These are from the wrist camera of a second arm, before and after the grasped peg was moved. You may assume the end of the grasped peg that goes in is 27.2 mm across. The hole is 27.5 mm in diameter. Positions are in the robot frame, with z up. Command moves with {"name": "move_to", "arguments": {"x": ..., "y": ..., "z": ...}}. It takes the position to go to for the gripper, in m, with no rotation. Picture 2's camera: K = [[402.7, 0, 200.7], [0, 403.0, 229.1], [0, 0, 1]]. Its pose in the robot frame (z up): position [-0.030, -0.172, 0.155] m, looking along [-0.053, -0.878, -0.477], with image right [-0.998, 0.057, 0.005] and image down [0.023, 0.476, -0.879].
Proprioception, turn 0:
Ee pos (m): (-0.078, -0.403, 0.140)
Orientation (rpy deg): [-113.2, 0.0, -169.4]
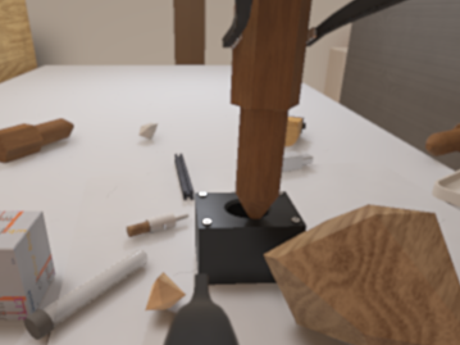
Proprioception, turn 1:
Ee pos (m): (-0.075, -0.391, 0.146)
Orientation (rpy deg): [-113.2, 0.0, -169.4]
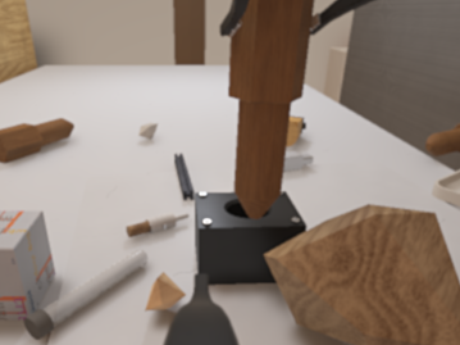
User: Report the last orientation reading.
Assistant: [-113.2, 0.0, -169.4]

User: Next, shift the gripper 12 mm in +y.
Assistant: {"name": "move_to", "arguments": {"x": -0.075, "y": -0.379, "z": 0.146}}

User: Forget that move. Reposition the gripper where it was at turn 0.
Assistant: {"name": "move_to", "arguments": {"x": -0.078, "y": -0.403, "z": 0.140}}
